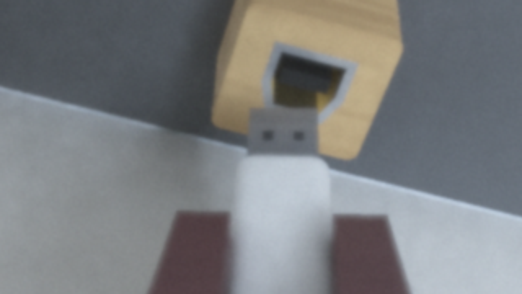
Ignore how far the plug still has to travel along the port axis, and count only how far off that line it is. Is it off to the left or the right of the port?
left
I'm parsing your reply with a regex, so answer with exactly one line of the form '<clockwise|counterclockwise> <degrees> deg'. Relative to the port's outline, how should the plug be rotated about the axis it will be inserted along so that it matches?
clockwise 16 deg
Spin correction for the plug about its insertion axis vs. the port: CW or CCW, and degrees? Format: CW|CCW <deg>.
CW 16
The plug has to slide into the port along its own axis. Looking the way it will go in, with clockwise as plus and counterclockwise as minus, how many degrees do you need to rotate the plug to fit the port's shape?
+16°
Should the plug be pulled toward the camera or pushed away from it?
pulled
